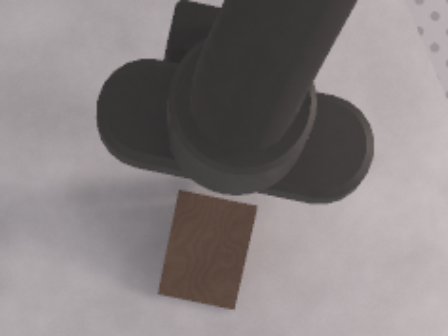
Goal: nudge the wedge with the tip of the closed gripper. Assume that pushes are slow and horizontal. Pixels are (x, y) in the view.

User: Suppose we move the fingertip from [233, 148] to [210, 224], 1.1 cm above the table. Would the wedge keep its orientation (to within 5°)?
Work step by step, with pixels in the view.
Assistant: In the view, it goes mostly down.
The center of mass is at [209, 238].
The push's line passes through the center of mass.
Pushing down, through the center of mass, slides it with almost no turn.
Answer: Yes.
